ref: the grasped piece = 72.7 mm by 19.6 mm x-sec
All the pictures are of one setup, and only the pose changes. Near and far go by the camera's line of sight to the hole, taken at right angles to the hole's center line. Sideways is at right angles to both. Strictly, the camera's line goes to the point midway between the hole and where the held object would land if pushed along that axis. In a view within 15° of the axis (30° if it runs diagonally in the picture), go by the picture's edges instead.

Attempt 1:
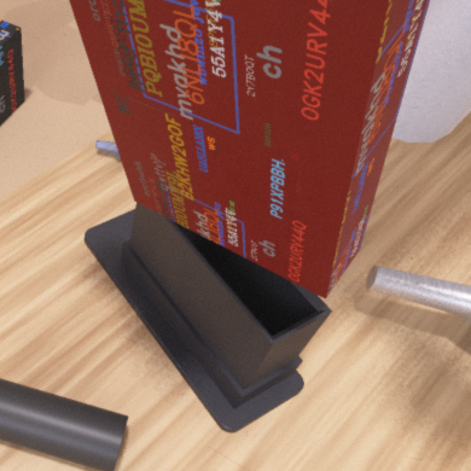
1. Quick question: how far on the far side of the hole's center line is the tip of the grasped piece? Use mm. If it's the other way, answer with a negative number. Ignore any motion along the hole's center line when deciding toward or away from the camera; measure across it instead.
-7.7
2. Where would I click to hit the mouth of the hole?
(229, 244)

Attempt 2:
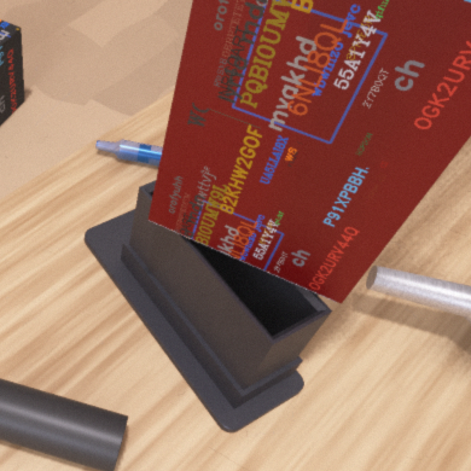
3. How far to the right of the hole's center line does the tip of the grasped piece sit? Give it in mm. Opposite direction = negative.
6.3
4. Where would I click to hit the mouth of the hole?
(229, 244)

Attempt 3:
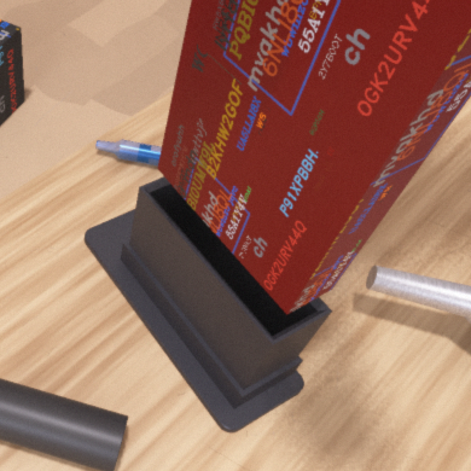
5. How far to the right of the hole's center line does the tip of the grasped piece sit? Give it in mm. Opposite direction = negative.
0.5
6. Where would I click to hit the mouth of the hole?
(229, 244)

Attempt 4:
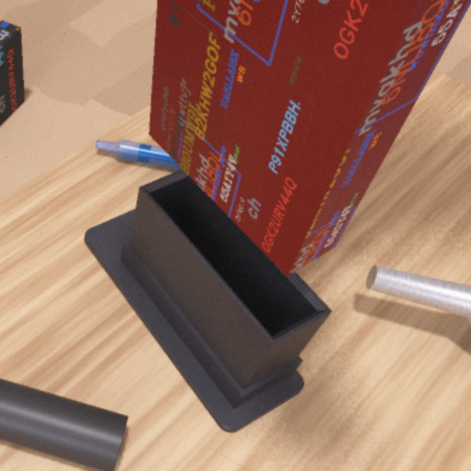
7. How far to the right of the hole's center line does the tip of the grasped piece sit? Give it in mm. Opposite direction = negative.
-5.3
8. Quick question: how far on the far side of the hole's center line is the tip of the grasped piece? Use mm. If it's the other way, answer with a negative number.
3.6
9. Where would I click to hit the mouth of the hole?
(229, 244)

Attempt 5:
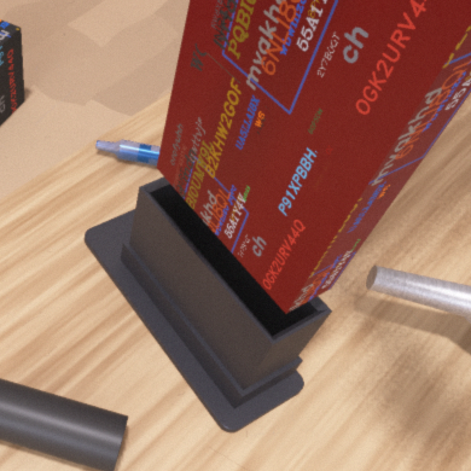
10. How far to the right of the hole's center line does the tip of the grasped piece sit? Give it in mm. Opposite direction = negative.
0.0
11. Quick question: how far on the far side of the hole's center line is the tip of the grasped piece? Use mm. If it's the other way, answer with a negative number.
0.0
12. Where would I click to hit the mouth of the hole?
(229, 244)

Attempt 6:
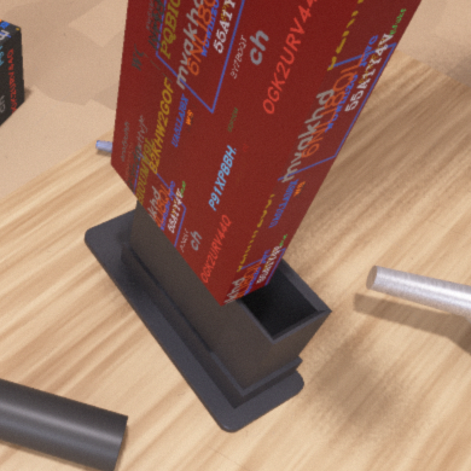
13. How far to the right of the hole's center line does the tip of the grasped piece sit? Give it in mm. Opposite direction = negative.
-18.4
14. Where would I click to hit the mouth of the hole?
(229, 244)
